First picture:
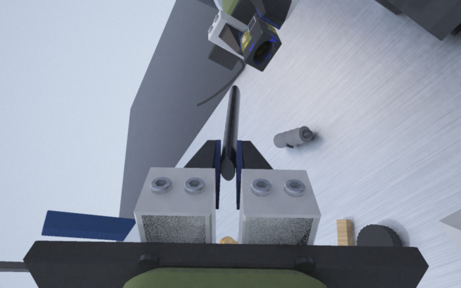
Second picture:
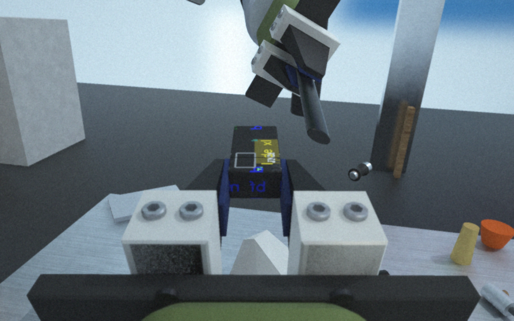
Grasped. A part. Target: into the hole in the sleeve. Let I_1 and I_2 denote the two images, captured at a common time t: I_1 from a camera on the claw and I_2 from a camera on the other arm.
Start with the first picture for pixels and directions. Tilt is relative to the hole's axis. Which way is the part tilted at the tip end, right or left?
Right

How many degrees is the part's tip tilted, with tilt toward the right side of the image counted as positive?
5°

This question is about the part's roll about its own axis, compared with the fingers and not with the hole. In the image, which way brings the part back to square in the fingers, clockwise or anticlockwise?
clockwise

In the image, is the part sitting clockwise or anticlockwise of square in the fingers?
anticlockwise

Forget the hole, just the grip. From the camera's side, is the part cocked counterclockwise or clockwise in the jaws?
counterclockwise

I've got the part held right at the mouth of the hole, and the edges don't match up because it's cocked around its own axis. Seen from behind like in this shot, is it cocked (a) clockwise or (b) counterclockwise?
b

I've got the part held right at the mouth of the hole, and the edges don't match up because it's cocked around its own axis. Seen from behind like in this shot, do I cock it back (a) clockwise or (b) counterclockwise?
a

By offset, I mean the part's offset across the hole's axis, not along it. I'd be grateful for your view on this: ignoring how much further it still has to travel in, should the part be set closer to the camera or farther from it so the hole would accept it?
closer

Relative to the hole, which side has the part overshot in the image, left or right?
Left

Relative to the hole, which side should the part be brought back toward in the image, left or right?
Right

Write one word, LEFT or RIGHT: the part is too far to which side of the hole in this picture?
LEFT

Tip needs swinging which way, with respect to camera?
Toward the camera.

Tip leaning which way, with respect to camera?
Away from the camera.

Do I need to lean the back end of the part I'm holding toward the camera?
No.
